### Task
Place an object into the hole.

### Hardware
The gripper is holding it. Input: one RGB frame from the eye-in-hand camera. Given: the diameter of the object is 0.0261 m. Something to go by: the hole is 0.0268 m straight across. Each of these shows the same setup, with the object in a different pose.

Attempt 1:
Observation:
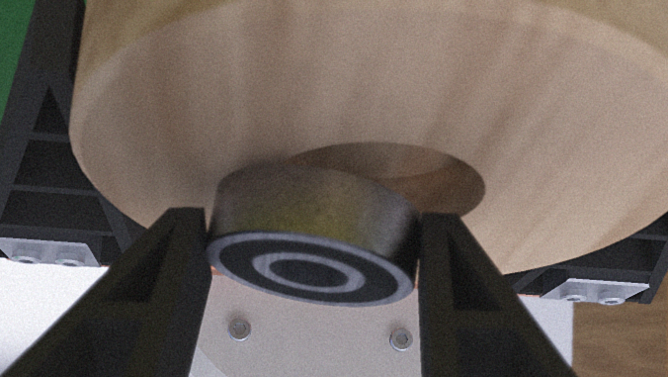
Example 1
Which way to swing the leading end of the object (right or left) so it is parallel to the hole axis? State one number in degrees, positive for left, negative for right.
7
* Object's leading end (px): [319, 211]
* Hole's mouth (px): [376, 192]
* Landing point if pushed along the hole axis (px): [320, 198]
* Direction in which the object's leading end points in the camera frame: [0.15, -0.94, 0.31]

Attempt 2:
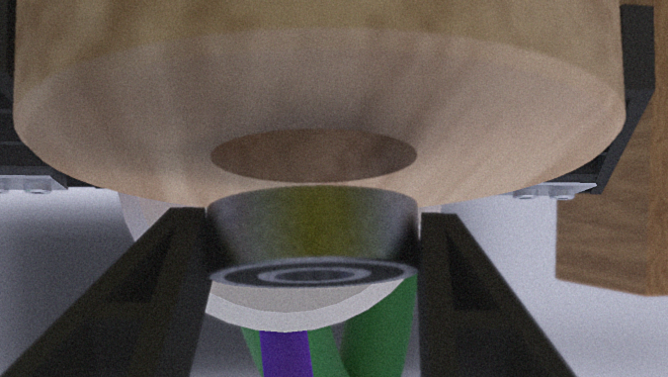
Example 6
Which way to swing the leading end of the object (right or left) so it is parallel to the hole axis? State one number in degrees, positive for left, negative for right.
-1
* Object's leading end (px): [312, 209]
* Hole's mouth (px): [314, 158]
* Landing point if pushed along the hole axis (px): [311, 150]
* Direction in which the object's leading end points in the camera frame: [-0.04, -0.99, 0.13]

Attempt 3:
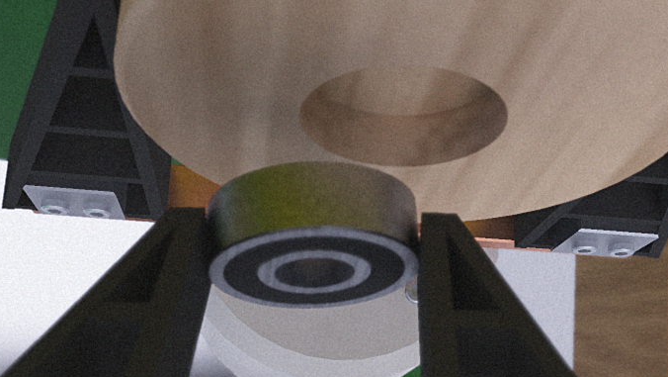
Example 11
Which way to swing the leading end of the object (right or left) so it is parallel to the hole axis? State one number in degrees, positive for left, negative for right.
-5
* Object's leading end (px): [312, 212]
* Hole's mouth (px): [402, 121]
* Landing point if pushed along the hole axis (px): [316, 121]
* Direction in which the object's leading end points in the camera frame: [-0.05, -0.93, 0.36]

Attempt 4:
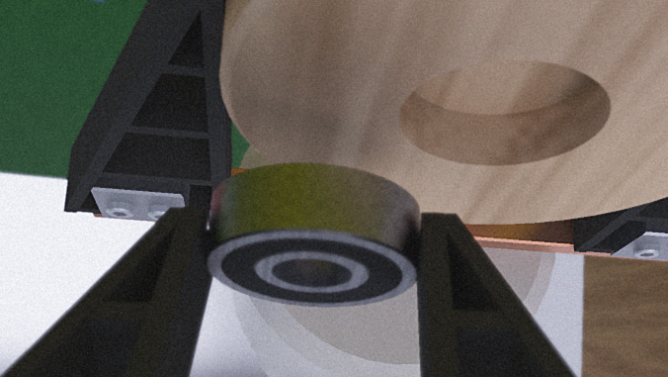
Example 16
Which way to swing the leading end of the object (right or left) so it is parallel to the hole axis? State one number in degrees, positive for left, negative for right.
1
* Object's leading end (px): [316, 211]
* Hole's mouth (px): [503, 118]
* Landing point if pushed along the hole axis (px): [320, 118]
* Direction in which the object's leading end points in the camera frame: [0.05, -0.94, 0.35]

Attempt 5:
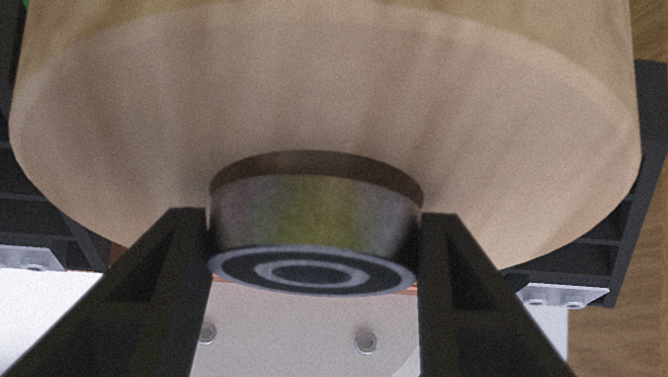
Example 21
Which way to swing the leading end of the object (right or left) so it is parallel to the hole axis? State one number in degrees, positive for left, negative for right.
2
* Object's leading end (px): [316, 210]
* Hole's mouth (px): [317, 199]
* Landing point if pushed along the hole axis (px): [317, 199]
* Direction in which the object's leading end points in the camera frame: [0.06, -0.97, 0.22]
